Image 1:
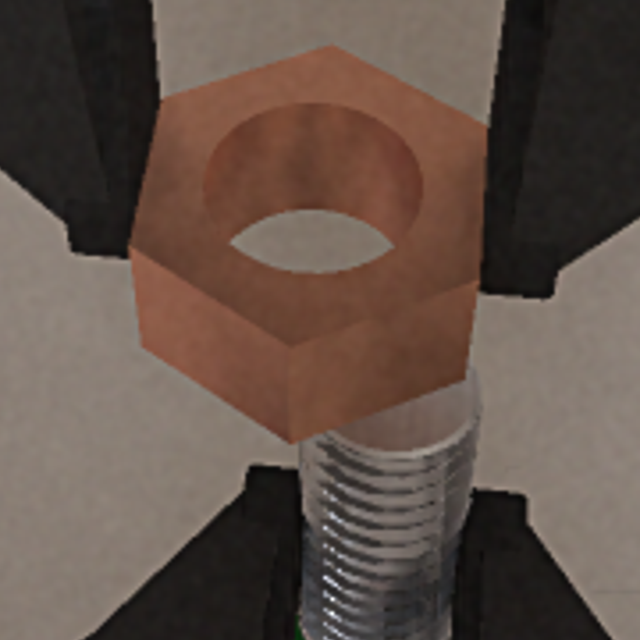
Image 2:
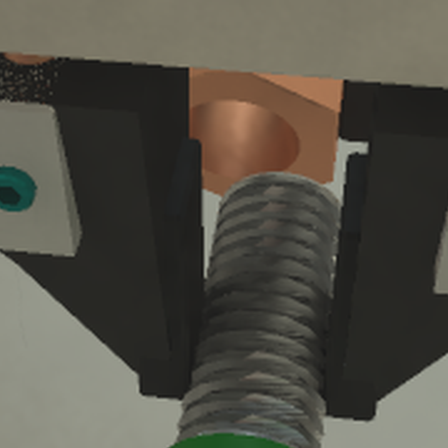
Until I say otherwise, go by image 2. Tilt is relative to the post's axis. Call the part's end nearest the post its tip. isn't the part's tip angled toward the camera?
no
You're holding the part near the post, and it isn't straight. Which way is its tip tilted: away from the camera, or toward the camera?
away
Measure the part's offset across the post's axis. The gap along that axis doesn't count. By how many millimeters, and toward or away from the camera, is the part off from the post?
1 mm away from the camera.
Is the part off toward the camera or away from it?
away
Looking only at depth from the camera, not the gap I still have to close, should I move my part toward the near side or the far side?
Toward the near side.
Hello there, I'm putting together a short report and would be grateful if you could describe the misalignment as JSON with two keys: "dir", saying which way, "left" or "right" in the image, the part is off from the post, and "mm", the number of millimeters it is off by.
{"dir": "left", "mm": 7}
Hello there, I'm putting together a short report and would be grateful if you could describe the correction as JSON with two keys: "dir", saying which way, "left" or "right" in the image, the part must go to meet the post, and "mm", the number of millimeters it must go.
{"dir": "right", "mm": 7}
